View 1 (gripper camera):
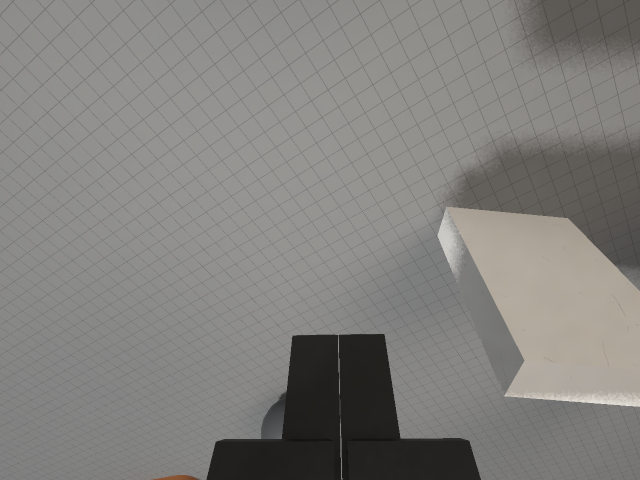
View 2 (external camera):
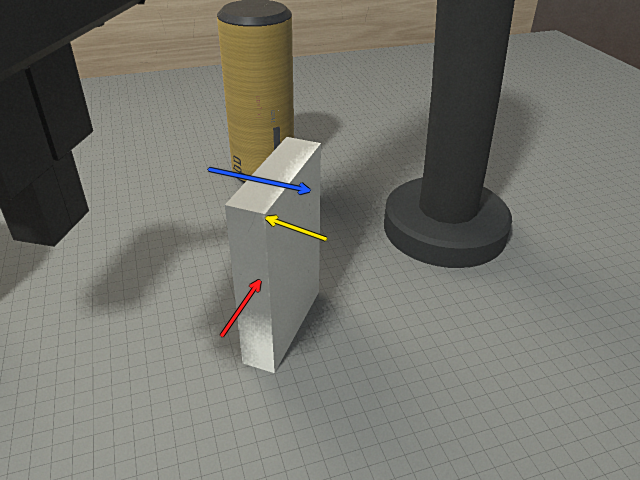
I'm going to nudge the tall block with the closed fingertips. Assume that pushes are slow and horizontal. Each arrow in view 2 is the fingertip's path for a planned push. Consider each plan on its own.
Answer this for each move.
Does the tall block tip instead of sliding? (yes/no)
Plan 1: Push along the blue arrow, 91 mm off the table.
yes
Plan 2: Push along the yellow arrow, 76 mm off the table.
yes
